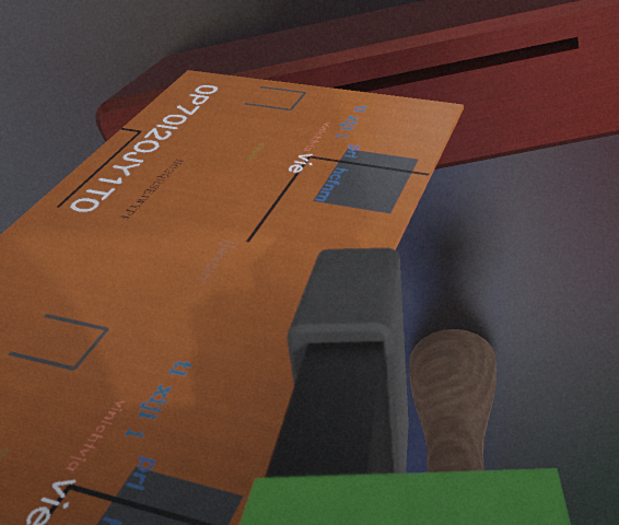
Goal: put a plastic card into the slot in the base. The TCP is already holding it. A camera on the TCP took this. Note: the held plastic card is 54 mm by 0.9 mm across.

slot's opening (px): [442, 70]
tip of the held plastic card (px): [320, 88]
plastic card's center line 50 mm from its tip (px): [159, 286]
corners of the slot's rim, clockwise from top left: [309, 91], [577, 36], [578, 48], [313, 102]
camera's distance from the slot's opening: 13.2 cm
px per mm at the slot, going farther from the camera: 4.9
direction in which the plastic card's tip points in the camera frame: [0.26, -0.69, 0.67]
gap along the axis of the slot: 14 mm
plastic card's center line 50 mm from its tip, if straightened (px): [250, 226]
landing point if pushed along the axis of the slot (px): [331, 65]

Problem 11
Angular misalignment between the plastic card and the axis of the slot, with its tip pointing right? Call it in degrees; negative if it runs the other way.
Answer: 12

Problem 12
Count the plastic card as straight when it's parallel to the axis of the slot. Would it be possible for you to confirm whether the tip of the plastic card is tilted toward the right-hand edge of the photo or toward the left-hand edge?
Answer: It is tilted toward the right-hand edge.

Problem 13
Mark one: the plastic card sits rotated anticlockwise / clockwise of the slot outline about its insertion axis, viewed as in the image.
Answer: clockwise

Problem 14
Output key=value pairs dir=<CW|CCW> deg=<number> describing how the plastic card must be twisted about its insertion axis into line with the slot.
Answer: dir=CCW deg=11

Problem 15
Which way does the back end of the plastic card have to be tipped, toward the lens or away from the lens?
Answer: Toward the lens

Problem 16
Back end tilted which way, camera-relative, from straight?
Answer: Away from the camera.
